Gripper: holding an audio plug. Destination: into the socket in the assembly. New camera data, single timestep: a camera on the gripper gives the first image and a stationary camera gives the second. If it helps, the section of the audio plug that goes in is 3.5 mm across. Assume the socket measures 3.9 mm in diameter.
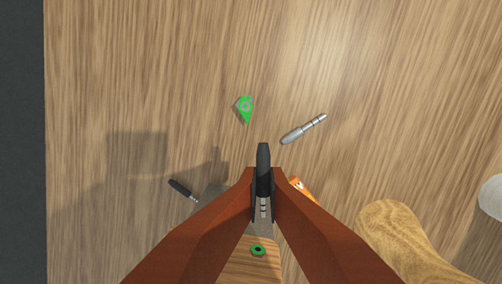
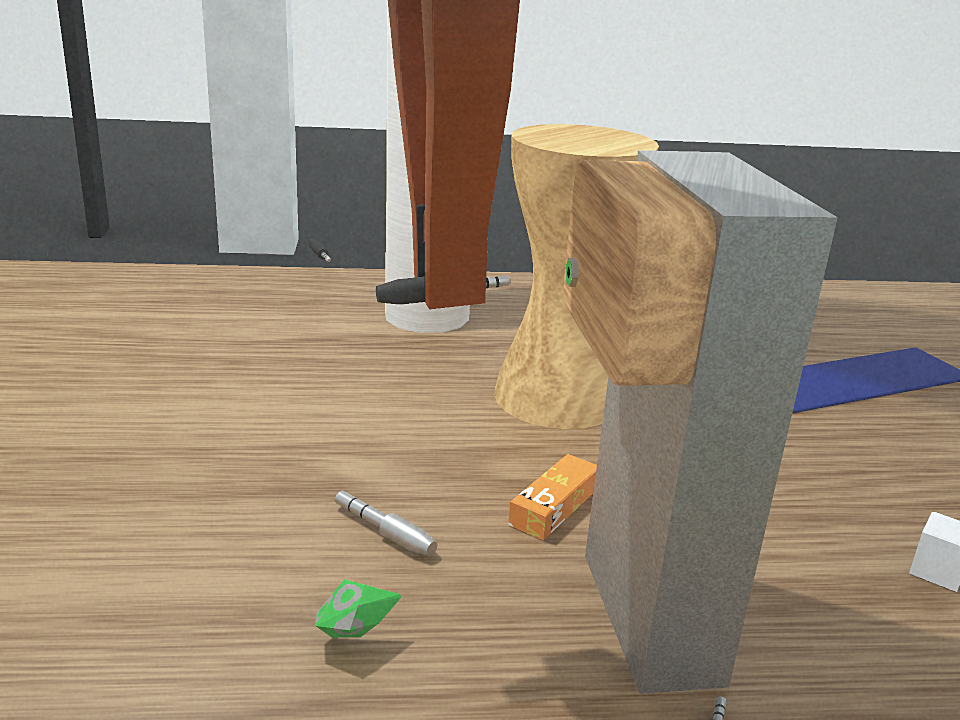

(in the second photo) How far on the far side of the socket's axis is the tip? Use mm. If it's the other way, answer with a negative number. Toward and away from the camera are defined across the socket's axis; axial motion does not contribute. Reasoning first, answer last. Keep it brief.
The second photo: tip at (509, 280), socket at (568, 272)
The first photo: tip at (262, 217), socket at (257, 249)
Let g be the gap along the axis, d the offset away from the second photo's camera, and s the offset downward in the second photo
s ≈ 2.8 mm
In the second photo it looks 19.7 mm out along the axis: 0.97 g + 0.25 d = 19.7
In the first photo it looks -0.3 mm across the axis (right is positive): 0.9 d - 0.43 s = -0.3
Solving: g = 20.1 mm, d = 1.0 mm
=> +1.0
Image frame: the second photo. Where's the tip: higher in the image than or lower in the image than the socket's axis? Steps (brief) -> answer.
Tip at (509, 280), socket at (568, 272)
Gap along the axis ≈ 20.1 mm
Pushed straight in, it lands at (567, 280)
Its miss has a component of 8.3 px down in the image
Scale that way ≈ 2.97 px/mm
Offset = 8.3 / 2.97 = 2.8 mm
=> Lower
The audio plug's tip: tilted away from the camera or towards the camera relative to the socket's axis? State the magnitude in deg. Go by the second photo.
7° away
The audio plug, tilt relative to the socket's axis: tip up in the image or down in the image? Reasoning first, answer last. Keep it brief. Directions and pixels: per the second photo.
Tip at (509, 280)
30 mm back along its center line: (422, 289)
If it were straight, that would be at (420, 280)
The difference has a component of 8.8 px down in the image
At about 3.06 px/mm, that's 8.8 / 3.06 = 2.9 mm
Its rear end leans asin(2.9 / 30) = 6° that way, so its tip points up in the image
=> Up
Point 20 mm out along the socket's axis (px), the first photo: (262, 219)
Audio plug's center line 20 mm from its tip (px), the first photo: (263, 185)
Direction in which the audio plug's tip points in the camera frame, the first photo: [0.01, 0.98, 0.18]
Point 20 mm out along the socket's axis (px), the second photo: (510, 272)
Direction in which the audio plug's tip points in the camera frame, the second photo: [0.96, -0.12, 0.27]
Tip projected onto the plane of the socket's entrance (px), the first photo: (258, 245)
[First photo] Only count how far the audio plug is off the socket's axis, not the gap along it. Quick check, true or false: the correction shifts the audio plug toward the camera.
True
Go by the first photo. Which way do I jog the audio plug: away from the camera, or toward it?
toward
